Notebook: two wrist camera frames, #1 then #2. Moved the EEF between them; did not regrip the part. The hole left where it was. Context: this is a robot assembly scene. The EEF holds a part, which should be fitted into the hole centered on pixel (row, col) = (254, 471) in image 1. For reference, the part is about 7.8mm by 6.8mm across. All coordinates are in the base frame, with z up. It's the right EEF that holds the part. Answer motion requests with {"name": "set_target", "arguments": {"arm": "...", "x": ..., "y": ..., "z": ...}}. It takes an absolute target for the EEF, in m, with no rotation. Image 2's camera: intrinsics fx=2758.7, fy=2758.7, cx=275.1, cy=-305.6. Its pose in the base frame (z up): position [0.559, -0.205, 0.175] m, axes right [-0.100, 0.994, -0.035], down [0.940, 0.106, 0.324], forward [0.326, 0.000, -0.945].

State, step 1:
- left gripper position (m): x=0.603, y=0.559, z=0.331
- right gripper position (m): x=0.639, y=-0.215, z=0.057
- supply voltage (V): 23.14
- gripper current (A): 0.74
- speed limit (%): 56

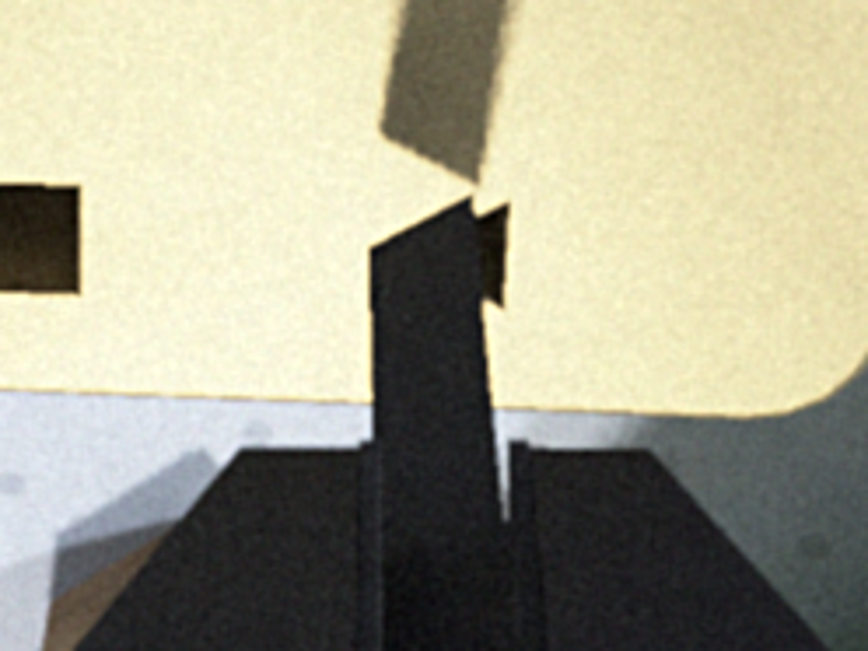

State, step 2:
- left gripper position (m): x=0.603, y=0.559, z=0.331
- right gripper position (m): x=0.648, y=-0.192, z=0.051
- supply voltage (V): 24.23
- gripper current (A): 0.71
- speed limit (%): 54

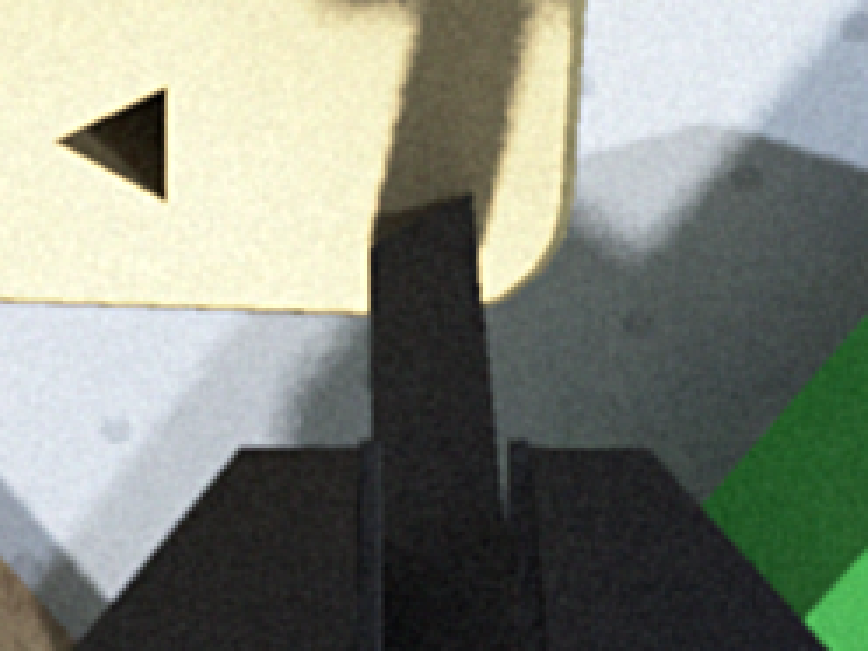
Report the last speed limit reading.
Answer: 54%
